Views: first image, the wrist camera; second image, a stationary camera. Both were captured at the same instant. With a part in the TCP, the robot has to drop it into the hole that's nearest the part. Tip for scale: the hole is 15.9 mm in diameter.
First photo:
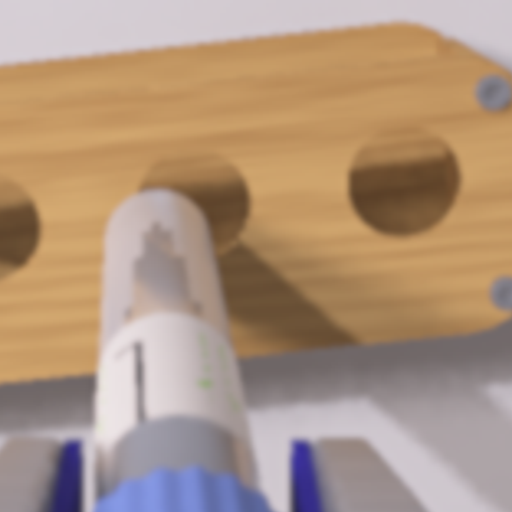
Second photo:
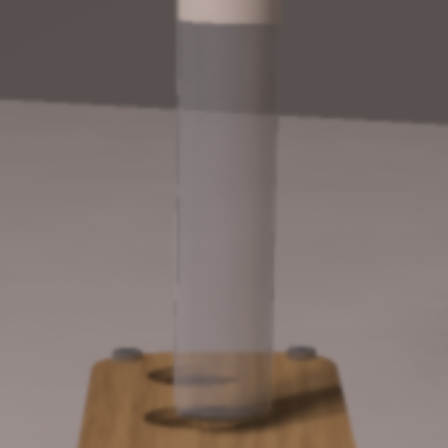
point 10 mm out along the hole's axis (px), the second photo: (195, 350)
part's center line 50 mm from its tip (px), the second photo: (228, 64)
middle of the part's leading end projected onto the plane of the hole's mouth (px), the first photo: (157, 235)
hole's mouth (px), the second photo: (196, 416)
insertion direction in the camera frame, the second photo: [0.00, 0.94, 0.33]
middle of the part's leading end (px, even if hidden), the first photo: (157, 238)

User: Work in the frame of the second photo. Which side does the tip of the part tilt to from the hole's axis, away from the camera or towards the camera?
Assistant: towards

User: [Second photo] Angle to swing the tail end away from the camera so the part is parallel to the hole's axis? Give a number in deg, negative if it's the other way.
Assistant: -2
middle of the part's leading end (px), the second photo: (222, 414)

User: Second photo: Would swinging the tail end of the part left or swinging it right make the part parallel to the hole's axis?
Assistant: left

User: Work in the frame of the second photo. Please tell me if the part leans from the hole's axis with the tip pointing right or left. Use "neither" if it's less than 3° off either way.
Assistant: neither
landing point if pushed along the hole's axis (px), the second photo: (222, 424)
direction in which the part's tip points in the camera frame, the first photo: [-0.04, -0.24, 0.97]
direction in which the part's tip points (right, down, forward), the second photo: [-0.04, 0.96, 0.29]
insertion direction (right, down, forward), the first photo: [0.00, -0.21, 0.98]

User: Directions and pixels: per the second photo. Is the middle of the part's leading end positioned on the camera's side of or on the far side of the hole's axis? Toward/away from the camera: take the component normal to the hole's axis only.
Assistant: camera's side

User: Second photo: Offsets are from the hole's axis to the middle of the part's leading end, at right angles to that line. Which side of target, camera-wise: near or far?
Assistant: Near.
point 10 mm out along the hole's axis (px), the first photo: (194, 221)

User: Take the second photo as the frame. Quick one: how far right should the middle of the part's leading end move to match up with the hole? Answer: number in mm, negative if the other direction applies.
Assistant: -3.7

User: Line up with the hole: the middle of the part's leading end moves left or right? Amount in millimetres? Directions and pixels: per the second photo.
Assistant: left, 3.7 mm
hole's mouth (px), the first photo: (193, 205)
